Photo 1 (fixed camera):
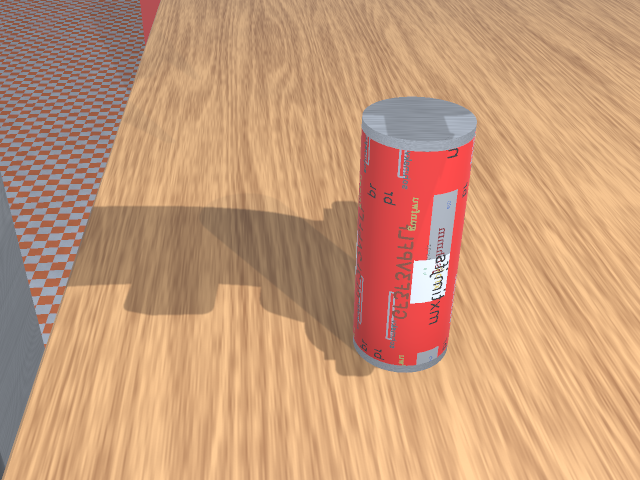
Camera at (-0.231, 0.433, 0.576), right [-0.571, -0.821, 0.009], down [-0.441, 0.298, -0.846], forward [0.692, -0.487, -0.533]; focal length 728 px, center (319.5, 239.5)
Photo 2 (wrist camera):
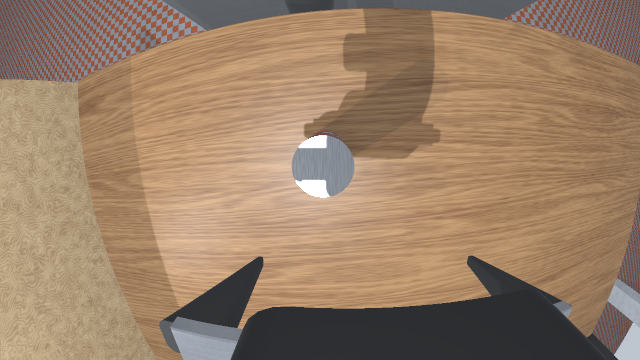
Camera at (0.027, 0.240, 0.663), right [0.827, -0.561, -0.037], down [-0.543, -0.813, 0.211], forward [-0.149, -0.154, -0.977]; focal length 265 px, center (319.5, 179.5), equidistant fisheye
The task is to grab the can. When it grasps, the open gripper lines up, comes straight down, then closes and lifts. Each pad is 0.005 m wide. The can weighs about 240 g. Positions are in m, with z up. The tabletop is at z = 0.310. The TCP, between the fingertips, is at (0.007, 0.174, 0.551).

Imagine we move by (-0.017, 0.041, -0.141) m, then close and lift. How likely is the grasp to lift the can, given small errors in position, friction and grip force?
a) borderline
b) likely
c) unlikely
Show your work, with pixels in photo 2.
Open fingertips: (260, 166) and (367, 168)
Their height above the table: 0.100 m
Way in: clear.
The fingers overlap it by 0.034 m from their tips.
Width at the pads: 0.055 m
Once gripped, the pads press on it about 5° from head-on.
Weight: about 240 g
Center of mass: (324, 157), 0.006 m horizontally from the middle of where it's gripped
The pads can hold that.
Answer: b
